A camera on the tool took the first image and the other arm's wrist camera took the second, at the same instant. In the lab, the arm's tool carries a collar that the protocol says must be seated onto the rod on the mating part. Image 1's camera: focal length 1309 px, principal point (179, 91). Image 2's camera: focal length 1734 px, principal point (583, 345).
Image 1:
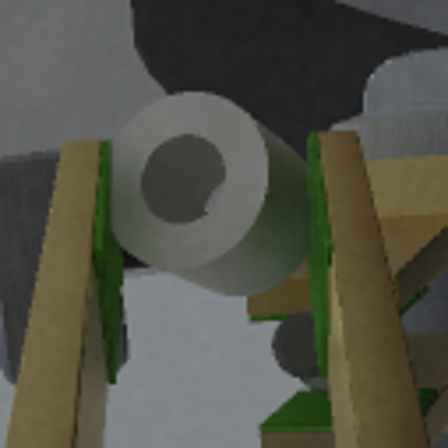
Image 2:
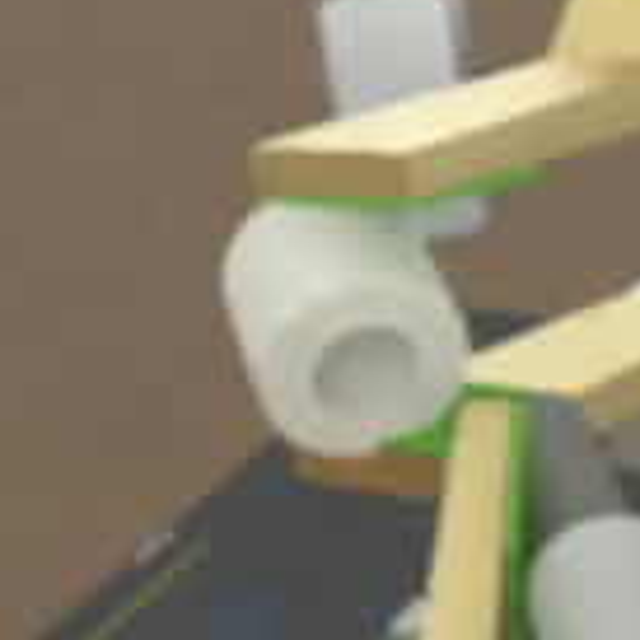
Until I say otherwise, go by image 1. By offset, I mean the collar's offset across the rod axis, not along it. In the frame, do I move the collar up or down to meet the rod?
down

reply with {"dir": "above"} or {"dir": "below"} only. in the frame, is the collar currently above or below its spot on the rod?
{"dir": "above"}

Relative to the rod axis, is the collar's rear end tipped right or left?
left

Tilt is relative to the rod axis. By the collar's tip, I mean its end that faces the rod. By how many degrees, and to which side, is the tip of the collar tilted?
11° to the right

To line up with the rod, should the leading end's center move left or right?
right

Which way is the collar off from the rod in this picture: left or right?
left

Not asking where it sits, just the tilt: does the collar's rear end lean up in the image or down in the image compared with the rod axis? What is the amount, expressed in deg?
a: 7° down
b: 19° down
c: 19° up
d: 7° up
d

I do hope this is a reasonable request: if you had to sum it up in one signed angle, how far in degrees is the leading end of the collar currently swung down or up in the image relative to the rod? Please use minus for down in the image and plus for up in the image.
-7°
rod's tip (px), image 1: (303, 345)
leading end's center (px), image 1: (242, 214)
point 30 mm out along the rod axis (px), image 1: (266, 343)
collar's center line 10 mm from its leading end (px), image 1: (213, 197)
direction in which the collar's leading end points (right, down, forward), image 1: [0.41, 0.30, 0.86]
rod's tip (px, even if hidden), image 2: (541, 421)
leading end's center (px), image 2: (366, 371)
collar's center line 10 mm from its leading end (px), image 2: (343, 317)
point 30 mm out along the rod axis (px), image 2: (496, 306)
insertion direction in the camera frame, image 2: [0.20, 0.42, -0.89]
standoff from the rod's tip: 3.1 mm
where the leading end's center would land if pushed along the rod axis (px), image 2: (369, 385)
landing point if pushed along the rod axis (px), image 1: (247, 217)

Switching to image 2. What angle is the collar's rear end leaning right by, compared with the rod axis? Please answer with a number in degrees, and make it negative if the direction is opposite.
-5
